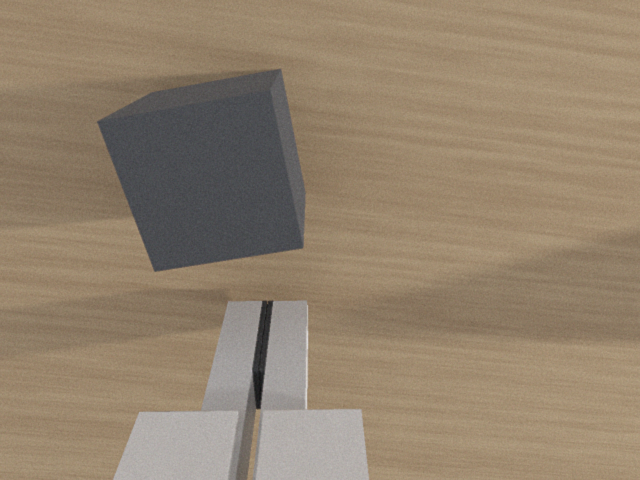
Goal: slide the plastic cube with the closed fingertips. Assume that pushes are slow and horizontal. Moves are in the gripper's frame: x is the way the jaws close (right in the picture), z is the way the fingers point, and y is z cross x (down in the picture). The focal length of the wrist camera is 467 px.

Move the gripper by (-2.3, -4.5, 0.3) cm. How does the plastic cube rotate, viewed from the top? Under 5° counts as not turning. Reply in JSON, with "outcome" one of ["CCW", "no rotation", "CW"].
{"outcome": "CW"}

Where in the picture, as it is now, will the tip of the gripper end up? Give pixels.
(161, 162)

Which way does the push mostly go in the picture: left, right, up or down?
up
